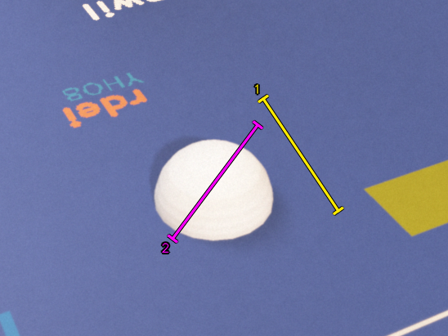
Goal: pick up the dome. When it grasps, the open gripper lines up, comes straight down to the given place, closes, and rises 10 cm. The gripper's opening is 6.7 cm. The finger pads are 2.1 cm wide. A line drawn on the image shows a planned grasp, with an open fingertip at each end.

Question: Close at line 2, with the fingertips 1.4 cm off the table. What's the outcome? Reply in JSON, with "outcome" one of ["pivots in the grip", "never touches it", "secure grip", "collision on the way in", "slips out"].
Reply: {"outcome": "slips out"}
